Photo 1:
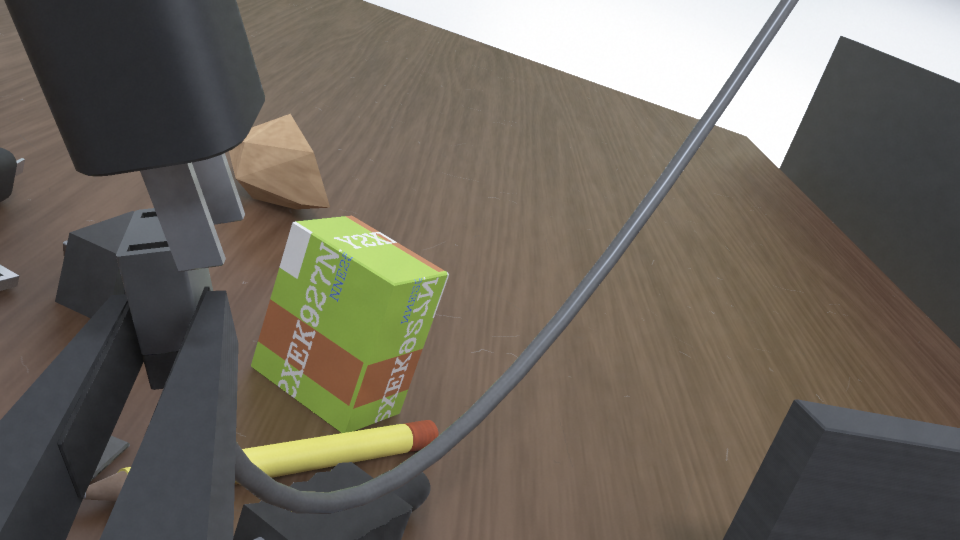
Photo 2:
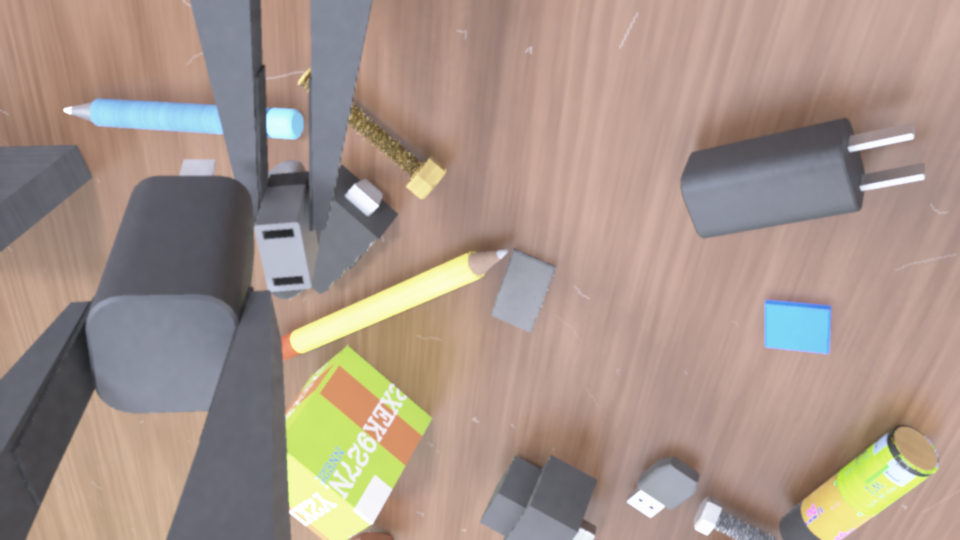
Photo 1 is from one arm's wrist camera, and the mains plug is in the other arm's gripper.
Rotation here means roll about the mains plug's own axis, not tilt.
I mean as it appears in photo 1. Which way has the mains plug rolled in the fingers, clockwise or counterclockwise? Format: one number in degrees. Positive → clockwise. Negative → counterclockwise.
8
